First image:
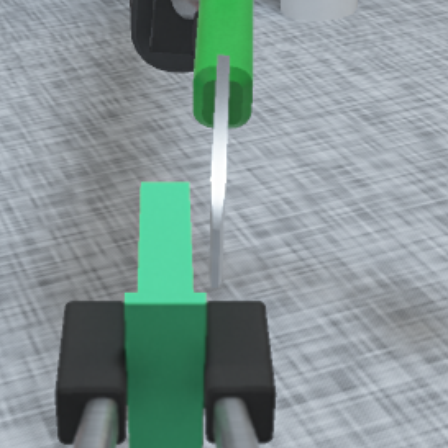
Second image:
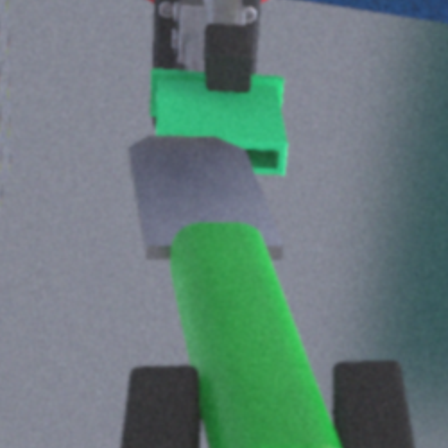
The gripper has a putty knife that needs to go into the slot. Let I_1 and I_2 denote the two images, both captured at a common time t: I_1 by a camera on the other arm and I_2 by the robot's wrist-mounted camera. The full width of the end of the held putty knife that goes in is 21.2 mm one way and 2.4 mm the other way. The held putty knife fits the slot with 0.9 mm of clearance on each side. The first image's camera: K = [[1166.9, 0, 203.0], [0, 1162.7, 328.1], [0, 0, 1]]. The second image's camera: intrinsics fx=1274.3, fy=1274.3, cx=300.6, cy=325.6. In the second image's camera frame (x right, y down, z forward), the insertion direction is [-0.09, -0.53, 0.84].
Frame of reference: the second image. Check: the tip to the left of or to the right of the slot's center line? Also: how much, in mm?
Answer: Left, 7.3 mm

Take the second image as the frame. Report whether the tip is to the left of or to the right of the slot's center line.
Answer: Left

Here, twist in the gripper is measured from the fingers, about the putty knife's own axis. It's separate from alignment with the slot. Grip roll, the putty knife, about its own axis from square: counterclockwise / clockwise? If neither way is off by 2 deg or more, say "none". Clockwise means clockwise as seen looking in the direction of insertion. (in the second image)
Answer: Clockwise

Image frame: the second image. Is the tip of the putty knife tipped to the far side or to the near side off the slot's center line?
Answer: Far side

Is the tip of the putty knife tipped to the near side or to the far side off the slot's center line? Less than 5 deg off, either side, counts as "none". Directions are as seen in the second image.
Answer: none

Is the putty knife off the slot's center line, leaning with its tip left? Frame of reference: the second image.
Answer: Yes

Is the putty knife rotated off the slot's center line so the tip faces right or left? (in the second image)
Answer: Left

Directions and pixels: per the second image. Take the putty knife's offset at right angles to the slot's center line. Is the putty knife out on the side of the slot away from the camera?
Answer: No
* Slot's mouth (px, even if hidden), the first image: [165, 254]
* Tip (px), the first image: [215, 259]
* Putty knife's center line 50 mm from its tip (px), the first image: [222, 102]
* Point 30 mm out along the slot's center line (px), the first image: [165, 160]
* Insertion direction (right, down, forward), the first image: [0.03, 0.60, -0.80]
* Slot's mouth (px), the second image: [221, 157]
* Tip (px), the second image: [182, 138]
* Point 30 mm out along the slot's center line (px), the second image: [227, 226]
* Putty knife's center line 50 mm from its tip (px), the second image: [215, 253]
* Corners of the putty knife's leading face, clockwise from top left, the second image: [149, 135], [215, 136], [215, 142], [149, 141]
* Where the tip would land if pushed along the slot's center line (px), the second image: [181, 115]
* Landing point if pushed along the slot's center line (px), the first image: [218, 297]

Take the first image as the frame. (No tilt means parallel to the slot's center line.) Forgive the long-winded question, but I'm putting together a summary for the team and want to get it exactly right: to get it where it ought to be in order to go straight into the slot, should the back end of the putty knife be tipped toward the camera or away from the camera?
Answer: Away

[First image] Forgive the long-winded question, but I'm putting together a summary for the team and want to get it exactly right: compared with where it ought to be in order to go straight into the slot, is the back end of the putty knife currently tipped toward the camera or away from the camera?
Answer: Toward

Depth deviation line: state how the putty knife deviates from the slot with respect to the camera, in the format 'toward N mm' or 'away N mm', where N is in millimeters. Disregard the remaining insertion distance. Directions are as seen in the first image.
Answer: away 8.6 mm

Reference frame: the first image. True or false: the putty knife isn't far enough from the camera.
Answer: False

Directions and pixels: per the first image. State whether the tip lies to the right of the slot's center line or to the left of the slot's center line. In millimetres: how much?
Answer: Right, 8.1 mm

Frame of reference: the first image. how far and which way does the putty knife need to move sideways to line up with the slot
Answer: 8.1 mm left
